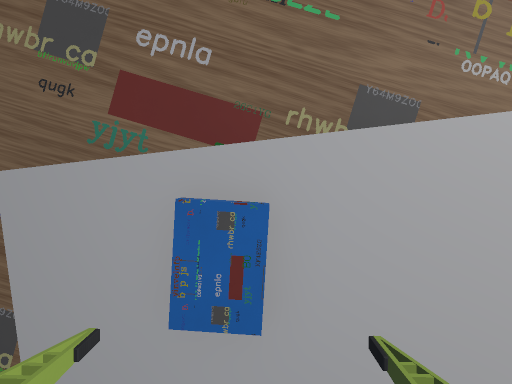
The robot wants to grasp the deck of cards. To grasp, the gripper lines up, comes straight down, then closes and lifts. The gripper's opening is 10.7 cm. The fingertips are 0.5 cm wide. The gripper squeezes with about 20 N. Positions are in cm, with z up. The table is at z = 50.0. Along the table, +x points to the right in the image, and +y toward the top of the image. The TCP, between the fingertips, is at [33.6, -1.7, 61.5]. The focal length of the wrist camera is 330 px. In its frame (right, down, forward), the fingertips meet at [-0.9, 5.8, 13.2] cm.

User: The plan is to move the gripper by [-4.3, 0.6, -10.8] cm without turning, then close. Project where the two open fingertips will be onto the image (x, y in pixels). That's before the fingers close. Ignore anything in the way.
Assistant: [113, 257] and [260, 261]

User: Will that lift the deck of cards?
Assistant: No

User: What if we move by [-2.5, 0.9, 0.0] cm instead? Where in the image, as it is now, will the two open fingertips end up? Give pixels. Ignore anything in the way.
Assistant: [38, 312] and [304, 319]

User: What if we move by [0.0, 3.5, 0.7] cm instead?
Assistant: [90, 251] and [375, 257]

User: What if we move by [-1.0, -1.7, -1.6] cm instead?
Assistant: [95, 354] and [332, 361]
